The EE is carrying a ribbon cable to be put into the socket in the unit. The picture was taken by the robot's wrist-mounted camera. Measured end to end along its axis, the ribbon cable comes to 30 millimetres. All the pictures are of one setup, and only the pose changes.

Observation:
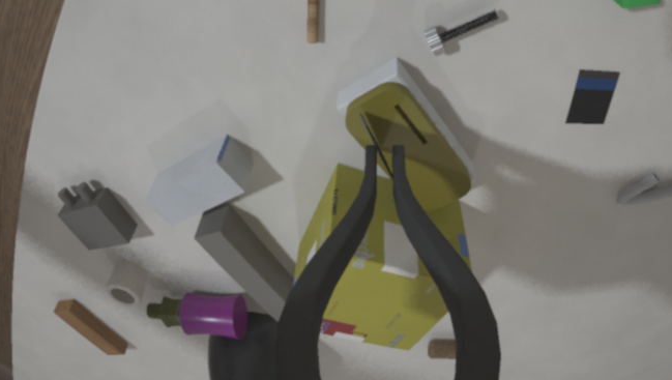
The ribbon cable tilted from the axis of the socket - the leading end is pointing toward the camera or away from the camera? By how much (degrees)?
1° away
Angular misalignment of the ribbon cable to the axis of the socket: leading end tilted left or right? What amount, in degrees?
16° left
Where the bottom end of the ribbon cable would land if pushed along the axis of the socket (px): (370, 130)

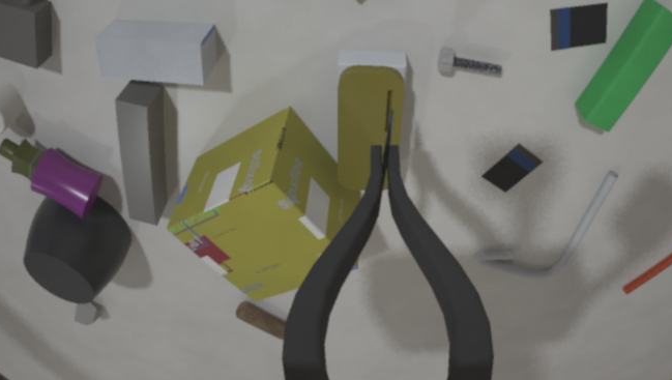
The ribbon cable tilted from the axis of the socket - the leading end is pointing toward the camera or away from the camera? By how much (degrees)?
1° away
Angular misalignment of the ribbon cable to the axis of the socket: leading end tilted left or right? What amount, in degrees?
8° right
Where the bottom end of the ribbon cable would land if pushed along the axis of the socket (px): (390, 103)

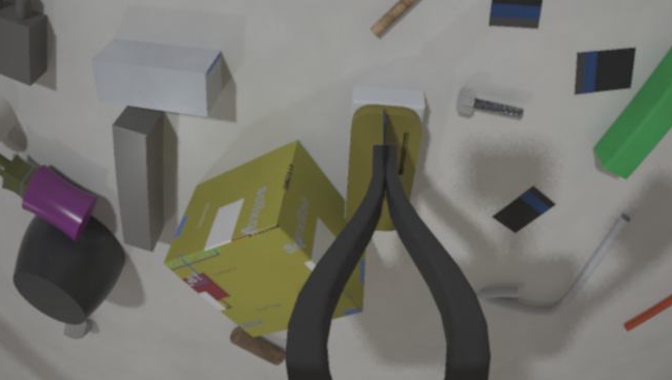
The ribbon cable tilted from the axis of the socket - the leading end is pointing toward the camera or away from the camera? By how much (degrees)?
1° toward
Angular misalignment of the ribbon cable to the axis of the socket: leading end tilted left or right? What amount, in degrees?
1° left
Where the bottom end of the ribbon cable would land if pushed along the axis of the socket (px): (384, 129)

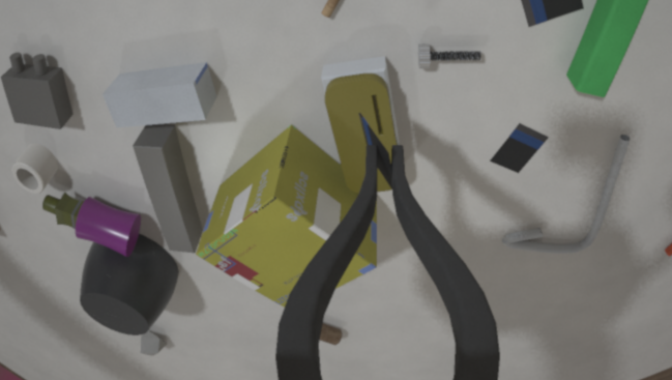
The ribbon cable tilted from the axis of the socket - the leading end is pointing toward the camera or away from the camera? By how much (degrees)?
5° away
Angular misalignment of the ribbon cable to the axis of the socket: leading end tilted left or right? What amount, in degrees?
21° left
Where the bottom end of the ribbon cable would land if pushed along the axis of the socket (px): (366, 96)

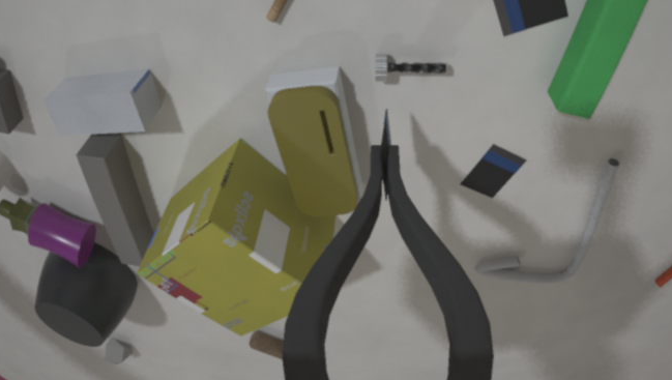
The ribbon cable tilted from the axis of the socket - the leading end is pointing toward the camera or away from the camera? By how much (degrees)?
1° away
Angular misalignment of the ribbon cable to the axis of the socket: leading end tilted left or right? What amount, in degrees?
4° right
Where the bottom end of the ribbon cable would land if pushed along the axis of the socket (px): (389, 128)

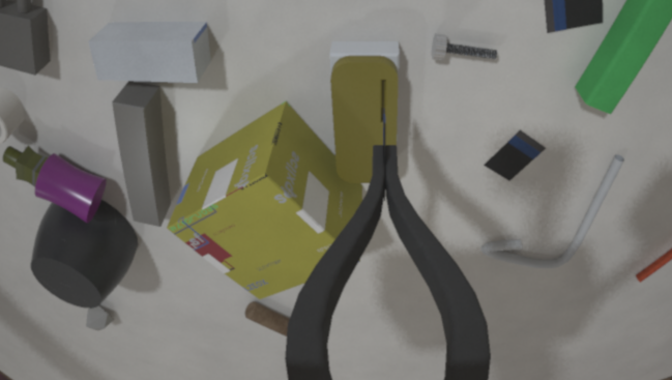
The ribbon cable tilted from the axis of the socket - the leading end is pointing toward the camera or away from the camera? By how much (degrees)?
0°
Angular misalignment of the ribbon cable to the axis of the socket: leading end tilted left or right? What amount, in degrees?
0°
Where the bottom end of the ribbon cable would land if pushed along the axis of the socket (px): (383, 102)

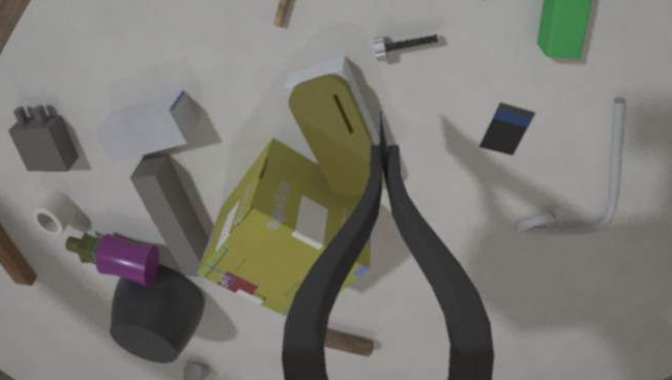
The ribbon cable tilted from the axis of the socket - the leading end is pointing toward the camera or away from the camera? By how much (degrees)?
3° away
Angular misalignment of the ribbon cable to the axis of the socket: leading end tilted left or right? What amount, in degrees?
1° right
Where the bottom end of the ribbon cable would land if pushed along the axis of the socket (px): (385, 99)

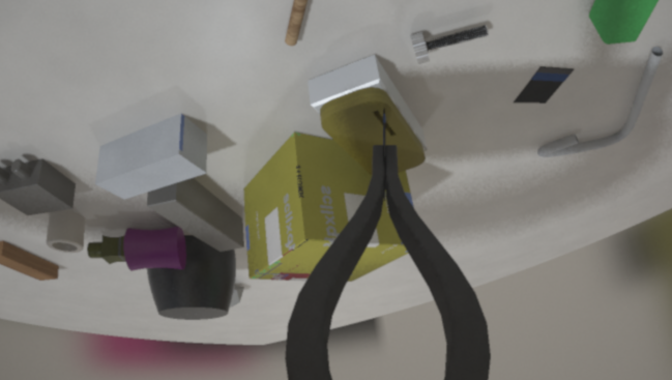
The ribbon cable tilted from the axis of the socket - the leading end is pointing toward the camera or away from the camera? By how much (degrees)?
24° away
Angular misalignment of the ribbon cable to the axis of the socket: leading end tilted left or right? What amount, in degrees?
6° right
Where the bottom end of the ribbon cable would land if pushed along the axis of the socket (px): (382, 121)
